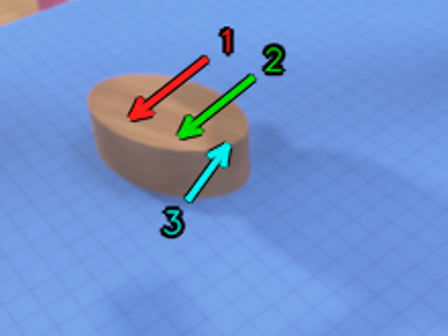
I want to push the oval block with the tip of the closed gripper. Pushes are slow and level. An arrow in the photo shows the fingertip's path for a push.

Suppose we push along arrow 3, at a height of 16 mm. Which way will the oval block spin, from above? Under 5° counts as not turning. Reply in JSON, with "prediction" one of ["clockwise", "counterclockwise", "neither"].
{"prediction": "counterclockwise"}
